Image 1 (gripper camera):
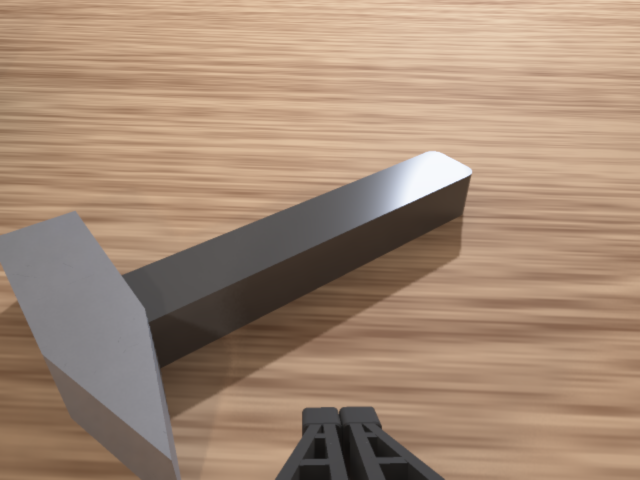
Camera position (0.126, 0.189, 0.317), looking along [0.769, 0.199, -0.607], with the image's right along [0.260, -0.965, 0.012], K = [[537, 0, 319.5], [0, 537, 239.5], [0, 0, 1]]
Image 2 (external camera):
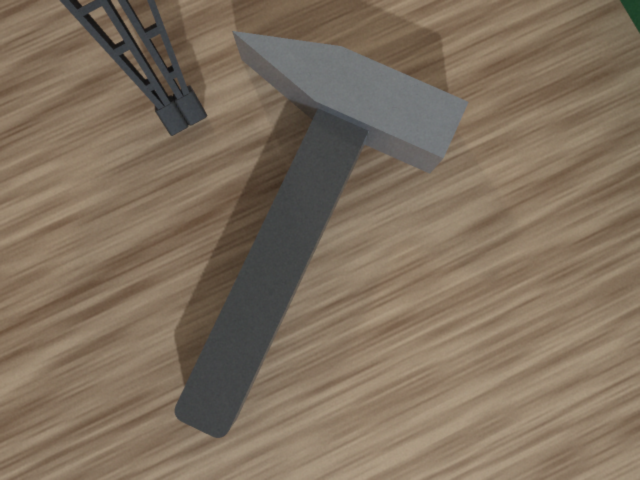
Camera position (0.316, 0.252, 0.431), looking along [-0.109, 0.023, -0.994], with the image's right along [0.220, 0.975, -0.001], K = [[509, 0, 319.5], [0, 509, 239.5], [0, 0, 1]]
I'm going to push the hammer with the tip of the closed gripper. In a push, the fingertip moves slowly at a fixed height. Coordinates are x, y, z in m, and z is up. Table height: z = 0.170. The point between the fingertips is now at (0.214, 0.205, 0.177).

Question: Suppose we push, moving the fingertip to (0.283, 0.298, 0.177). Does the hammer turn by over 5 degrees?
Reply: Yes.
